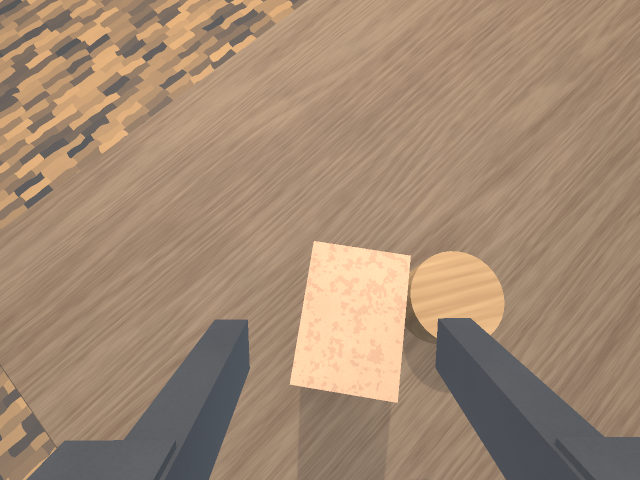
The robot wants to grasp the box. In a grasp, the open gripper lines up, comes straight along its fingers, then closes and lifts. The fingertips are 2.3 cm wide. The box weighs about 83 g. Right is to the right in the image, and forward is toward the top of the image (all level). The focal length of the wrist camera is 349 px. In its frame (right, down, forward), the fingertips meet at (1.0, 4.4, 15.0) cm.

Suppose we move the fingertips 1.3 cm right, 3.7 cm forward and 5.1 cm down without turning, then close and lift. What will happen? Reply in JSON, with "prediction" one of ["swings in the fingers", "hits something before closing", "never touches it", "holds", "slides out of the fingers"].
{"prediction": "holds"}
